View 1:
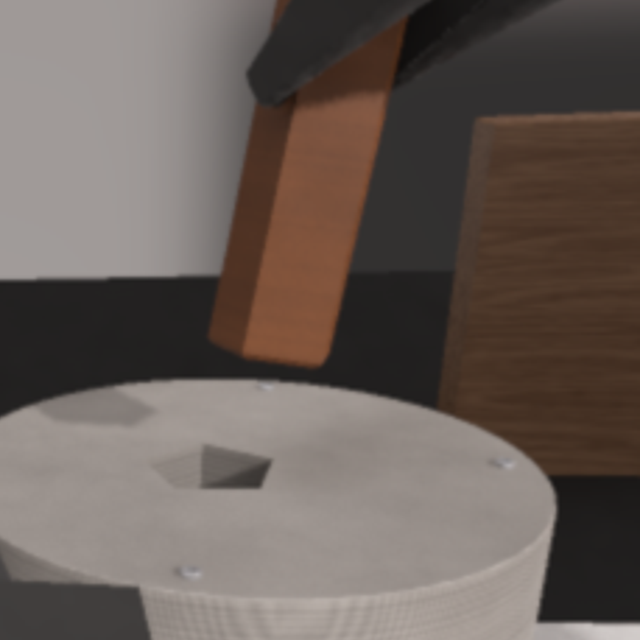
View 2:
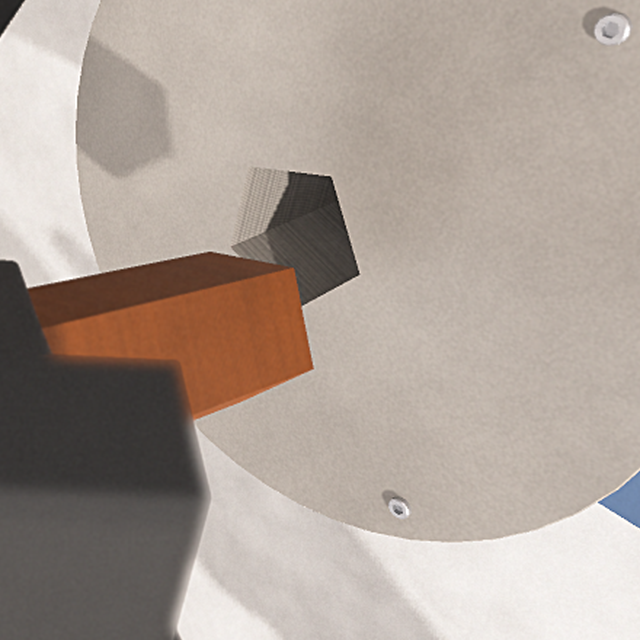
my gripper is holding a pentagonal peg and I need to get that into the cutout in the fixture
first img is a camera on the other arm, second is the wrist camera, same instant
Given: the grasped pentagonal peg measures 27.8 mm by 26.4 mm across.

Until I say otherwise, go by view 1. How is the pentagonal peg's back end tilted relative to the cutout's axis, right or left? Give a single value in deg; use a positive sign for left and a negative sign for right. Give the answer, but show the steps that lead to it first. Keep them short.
Tip at [270, 354]
50 mm back along its center line: [320, 126]
If it were straight, that would be at [286, 125]
The difference has a component of 35.2 px right
At about 4.92 px/mm, that's 35.2 / 4.92 = 7.2 mm
Its back end leans asin(7.2 / 50) = 8° that way, so its tip points left
=> -8
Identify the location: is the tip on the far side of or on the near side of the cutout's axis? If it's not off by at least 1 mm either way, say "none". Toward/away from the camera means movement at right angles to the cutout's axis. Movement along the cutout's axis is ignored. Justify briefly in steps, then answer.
View 1: tip at [270, 354], cutout at [210, 467]
View 2: tip at [249, 323], cutout at [290, 235]
Let g be the gap along the axis, d the offset away from view 1's camera, and s the offset to the right in view 1
s ≈ 12.3 mm
In view 1 it looks 26.3 mm out along the axis: 0.93 g + 0.37 d - 0.01 s = 26.3
In view 2 it looks 11.3 mm across the axis (down is positive): -1.0 d + 0.04 s = 11.3
Solving: g = 32.7 mm, d = -10.8 mm
=> near side
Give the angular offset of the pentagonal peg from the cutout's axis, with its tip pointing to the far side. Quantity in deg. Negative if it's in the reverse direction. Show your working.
If it were straight, the pentagonal peg would be seen about 74° from end-on
It's seen about 82° from end-on
Its back end leans 82 - 74 = 8° to the far side, so its tip points to the near side
=> -8
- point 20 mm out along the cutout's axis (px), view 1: [214, 391]
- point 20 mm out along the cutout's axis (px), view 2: [226, 264]
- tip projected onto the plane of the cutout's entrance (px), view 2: [358, 268]
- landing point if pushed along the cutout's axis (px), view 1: [261, 486]
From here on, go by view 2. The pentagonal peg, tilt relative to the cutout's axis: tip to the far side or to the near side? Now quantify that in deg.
far side, 9°
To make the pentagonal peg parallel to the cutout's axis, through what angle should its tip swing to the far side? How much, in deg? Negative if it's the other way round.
-9
